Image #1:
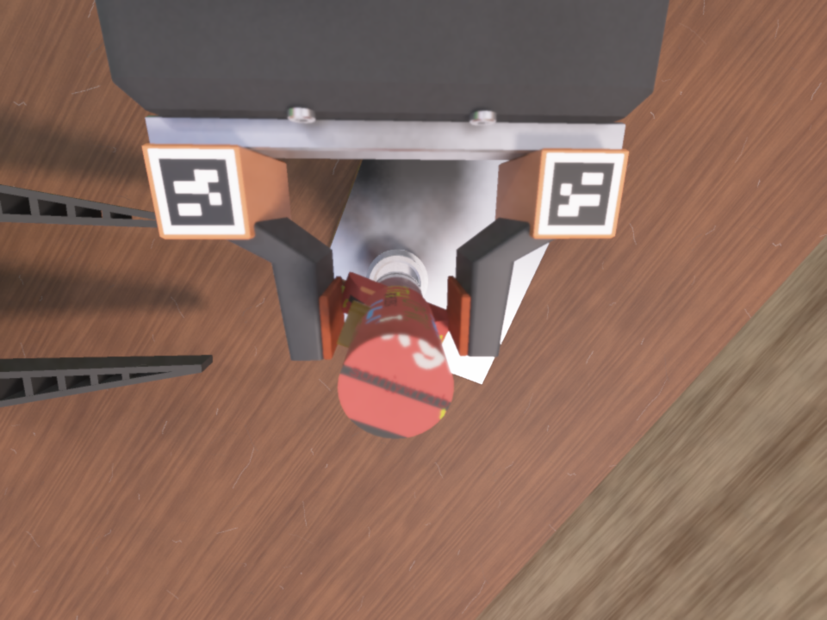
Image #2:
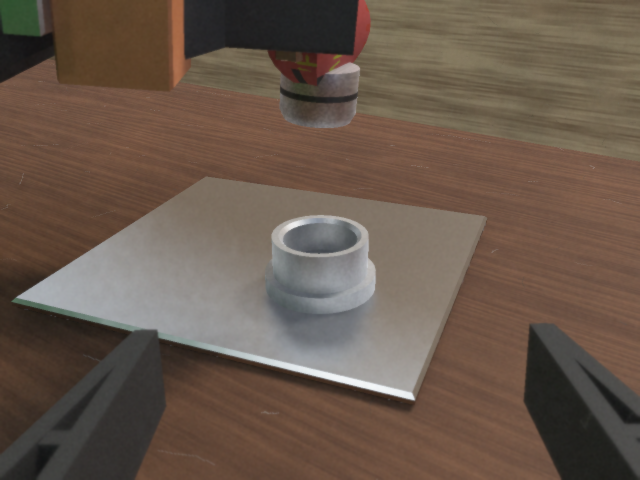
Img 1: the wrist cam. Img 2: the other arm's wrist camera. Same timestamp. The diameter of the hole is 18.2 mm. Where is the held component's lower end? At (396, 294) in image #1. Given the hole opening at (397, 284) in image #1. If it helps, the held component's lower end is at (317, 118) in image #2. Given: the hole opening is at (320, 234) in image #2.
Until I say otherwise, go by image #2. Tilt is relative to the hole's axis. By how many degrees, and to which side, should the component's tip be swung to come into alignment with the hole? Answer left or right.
4 degrees, right

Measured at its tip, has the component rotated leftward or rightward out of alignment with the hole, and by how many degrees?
Leftward, 4°
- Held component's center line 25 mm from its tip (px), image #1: (396, 317)
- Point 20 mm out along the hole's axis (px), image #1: (397, 292)
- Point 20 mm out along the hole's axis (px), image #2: (319, 156)
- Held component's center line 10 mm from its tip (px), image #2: (320, 73)
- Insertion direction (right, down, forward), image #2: [0.01, 0.90, 0.44]
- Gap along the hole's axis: 29 mm
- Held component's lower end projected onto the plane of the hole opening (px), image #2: (318, 235)
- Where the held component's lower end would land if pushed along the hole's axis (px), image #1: (396, 283)

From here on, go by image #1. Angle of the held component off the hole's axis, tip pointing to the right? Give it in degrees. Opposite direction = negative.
0
